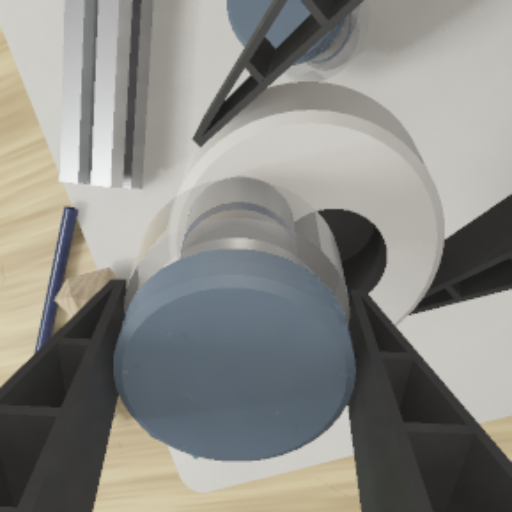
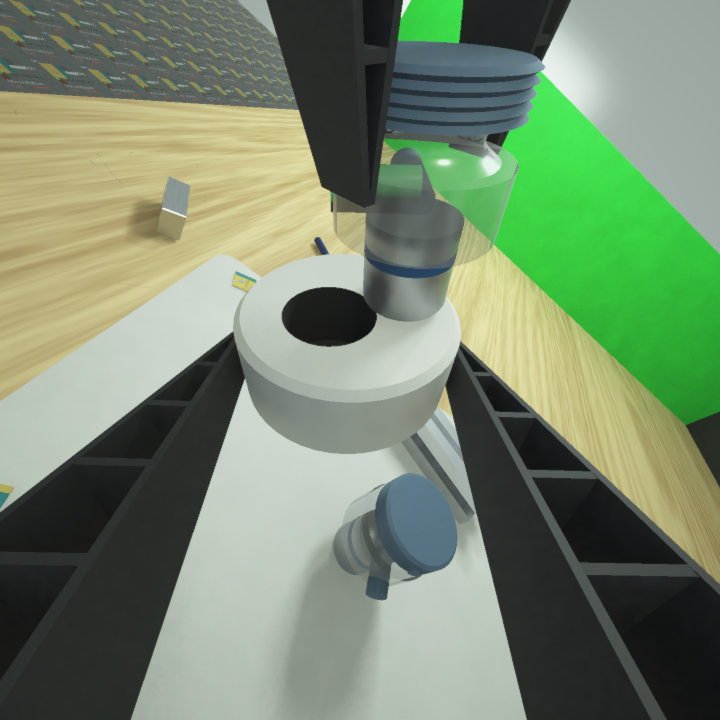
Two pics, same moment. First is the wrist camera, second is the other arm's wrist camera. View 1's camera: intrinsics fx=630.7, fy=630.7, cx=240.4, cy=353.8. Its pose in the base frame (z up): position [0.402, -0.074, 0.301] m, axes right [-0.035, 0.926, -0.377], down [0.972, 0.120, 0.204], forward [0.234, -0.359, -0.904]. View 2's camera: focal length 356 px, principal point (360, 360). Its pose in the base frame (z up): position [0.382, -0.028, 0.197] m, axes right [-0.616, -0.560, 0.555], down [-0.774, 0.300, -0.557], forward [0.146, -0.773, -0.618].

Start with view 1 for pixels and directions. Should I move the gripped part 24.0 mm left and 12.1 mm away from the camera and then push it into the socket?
No. That move goes the wrong way. Shift the gripped part 24.0 mm right and 12.1 mm away from the camera. Then slide it straight in.
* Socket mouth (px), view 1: (330, 261)
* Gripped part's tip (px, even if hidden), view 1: (240, 225)
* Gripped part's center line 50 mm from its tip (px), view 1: (236, 336)
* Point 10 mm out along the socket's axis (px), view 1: (332, 279)
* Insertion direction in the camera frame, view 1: [0.05, -0.60, 0.80]
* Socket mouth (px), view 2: (329, 314)
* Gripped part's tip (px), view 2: (403, 296)
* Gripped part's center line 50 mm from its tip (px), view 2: (426, 130)
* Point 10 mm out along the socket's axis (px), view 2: (329, 288)
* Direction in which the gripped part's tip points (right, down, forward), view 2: [-0.03, 0.69, 0.72]
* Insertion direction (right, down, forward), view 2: [-0.06, 0.70, 0.72]
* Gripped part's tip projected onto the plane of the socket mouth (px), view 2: (402, 299)
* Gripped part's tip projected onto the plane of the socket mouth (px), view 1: (241, 223)
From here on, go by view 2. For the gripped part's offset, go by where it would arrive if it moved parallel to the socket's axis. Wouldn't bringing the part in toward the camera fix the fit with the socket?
Yes
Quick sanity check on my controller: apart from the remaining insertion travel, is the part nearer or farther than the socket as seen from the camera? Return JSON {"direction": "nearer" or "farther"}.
{"direction": "farther"}
